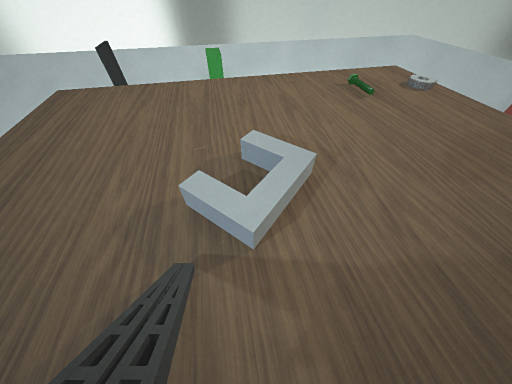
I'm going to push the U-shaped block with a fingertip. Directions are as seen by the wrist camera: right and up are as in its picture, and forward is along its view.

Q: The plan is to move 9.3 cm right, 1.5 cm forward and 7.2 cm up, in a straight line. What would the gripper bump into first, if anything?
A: The U-shaped block
